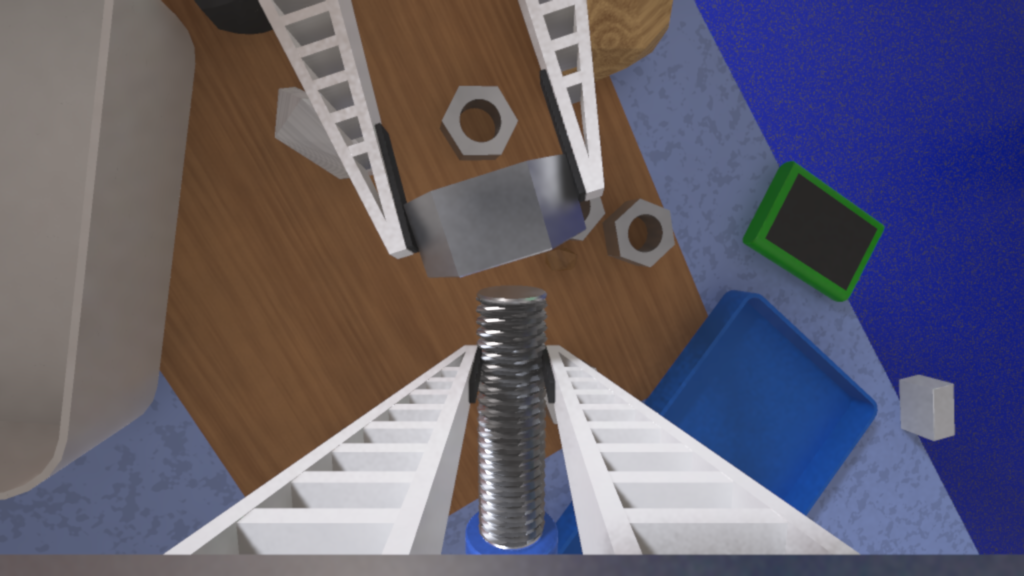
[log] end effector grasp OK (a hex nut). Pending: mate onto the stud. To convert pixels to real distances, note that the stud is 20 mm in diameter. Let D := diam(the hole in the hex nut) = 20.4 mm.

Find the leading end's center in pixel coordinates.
(506,254)

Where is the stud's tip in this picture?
(511,291)

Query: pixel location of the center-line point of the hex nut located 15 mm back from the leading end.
(486,188)

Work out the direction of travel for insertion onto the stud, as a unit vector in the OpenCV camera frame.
[0.00, 0.98, 0.19]

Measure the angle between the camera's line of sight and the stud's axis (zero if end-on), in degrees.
78.3°

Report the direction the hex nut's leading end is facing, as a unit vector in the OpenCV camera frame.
[0.29, 0.94, 0.17]

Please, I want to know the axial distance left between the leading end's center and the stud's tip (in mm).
12.9 mm

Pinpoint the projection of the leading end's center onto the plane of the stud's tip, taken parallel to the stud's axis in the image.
(506,310)

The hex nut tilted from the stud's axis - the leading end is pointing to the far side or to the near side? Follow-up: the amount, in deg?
Near side, 0.8°

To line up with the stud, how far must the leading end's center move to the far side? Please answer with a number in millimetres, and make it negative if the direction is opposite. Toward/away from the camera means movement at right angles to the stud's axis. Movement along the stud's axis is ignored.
21.4

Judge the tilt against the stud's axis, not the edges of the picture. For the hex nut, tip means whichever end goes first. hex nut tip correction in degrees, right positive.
-17.1

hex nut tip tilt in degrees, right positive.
17.1

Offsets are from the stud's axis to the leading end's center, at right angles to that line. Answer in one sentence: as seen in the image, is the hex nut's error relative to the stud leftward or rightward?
Its error is leftward.

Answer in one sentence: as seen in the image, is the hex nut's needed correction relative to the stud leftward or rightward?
Its needed correction is rightward.

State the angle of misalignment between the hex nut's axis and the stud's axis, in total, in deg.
17.1°
